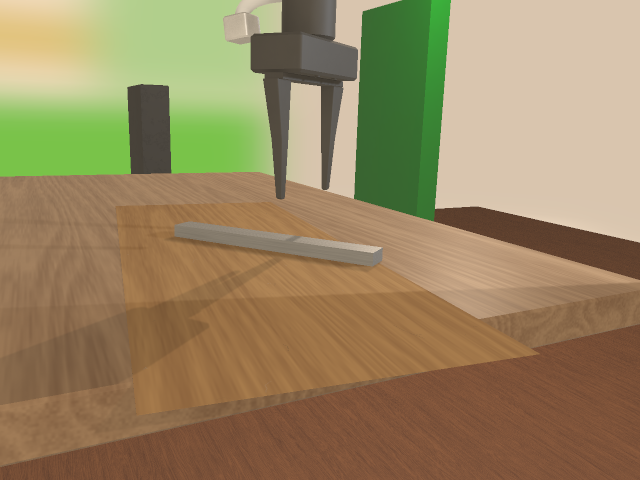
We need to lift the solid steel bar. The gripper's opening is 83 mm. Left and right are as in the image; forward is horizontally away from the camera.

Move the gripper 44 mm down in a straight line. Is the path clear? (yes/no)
no
